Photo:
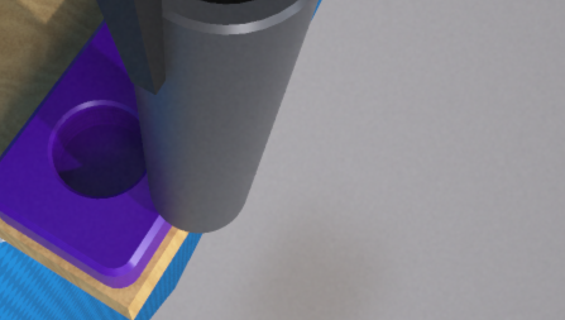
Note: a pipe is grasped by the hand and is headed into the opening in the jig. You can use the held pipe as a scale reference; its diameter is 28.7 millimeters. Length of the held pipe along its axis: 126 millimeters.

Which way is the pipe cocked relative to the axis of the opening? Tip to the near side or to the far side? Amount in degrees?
far side, 3°
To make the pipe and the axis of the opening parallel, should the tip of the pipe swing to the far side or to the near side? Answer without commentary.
near side
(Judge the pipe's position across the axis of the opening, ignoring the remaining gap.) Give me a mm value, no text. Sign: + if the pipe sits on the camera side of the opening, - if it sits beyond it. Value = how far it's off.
18
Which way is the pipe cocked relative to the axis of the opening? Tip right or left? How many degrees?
right, 1°
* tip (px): (198, 184)
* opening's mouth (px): (100, 148)
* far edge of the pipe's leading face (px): (193, 137)
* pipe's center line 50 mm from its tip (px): (204, 126)
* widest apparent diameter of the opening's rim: 99 px
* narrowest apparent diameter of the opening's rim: 91 px
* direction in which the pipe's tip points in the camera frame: [-0.03, 0.29, 0.96]
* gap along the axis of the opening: 10 mm
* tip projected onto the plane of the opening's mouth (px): (197, 195)
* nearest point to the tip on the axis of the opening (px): (97, 135)
